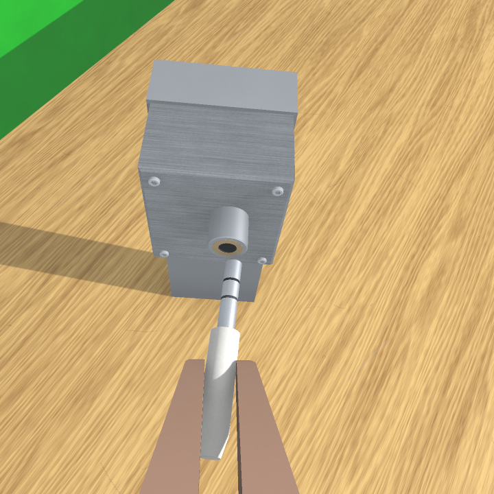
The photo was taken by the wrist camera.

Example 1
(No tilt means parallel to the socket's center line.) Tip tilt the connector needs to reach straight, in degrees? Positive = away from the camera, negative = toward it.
-2°
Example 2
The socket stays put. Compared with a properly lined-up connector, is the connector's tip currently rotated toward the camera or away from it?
The tip is rotated 2° away from the camera.
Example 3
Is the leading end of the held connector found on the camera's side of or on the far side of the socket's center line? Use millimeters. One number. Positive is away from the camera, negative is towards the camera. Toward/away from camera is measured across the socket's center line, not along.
7
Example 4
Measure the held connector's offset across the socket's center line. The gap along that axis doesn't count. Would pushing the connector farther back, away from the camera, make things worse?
Yes
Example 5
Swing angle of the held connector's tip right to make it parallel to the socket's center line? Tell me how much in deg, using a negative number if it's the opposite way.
-3
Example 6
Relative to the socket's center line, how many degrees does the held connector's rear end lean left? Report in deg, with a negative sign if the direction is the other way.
3
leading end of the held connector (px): (234, 261)
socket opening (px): (227, 248)
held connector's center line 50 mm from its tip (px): (218, 388)
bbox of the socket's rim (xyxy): [218, 243, 236, 252]
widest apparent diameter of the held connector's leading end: 11 px
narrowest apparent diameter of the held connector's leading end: 6 px
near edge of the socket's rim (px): (227, 243)
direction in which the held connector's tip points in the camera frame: [0.09, -0.83, 0.54]
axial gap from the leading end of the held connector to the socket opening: 2 mm
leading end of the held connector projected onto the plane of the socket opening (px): (234, 256)
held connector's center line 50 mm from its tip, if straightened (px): (226, 390)
